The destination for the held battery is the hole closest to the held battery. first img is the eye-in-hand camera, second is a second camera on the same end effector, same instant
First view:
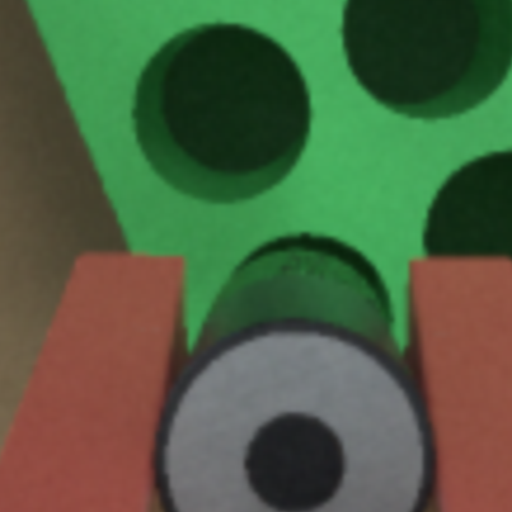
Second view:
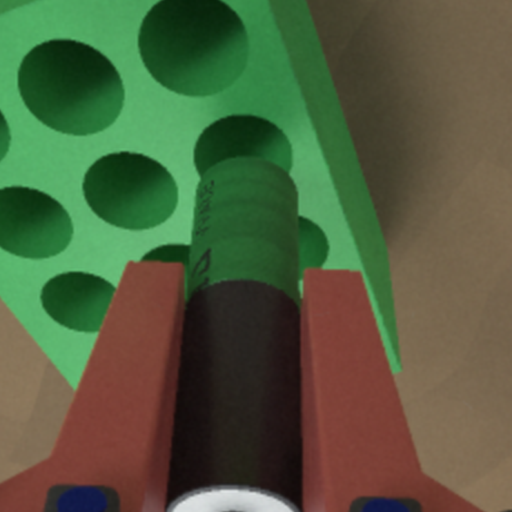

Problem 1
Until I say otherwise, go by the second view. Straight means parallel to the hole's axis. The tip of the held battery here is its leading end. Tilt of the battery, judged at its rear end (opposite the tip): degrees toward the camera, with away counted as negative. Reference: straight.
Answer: -3°
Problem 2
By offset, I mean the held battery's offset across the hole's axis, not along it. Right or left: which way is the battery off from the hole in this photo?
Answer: It's off to the right.
